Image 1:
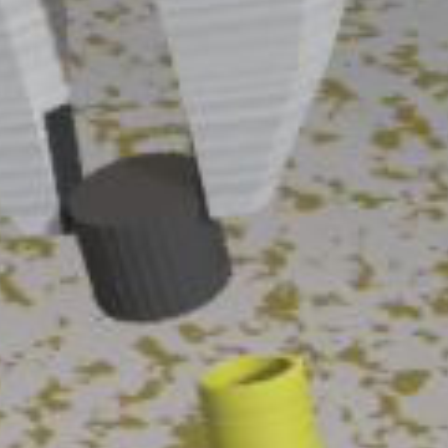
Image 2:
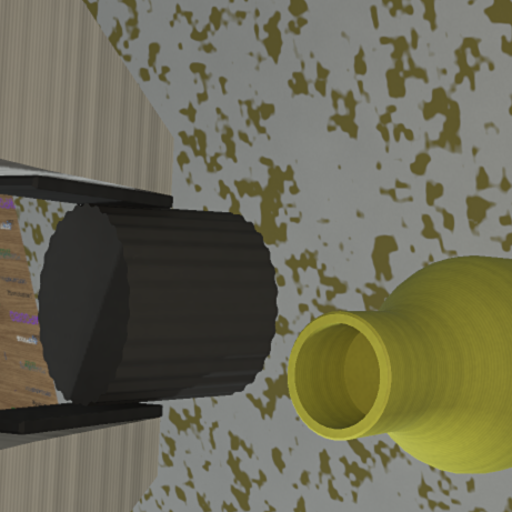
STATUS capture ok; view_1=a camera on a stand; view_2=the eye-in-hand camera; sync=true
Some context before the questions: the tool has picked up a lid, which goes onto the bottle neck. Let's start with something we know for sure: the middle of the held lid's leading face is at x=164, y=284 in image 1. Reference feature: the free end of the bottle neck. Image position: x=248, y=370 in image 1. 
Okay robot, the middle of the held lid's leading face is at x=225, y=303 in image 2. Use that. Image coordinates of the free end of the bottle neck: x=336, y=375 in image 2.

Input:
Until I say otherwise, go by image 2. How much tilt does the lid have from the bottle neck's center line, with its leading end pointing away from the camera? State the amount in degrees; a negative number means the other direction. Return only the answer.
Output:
-15.4

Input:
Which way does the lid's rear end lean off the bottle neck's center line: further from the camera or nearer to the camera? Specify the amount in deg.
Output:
15.4° further

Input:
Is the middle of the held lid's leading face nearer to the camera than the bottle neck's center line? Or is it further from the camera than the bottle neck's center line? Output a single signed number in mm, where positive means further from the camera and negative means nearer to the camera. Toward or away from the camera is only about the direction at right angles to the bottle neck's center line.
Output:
4

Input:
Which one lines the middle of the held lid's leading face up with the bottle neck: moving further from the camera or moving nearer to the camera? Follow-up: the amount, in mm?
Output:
4 mm nearer

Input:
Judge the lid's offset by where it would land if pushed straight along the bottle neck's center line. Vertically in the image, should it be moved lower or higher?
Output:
Lower
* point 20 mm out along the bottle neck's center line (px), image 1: x=227, y=265
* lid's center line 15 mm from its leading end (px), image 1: x=143, y=214
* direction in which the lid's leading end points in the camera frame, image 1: [0.30, 0.86, 0.41]
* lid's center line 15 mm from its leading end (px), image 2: x=121, y=304
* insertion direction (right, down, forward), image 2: [0.46, 0.06, 0.89]
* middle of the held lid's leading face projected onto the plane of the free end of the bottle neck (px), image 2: x=312, y=304
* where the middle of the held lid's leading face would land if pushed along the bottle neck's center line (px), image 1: x=184, y=383
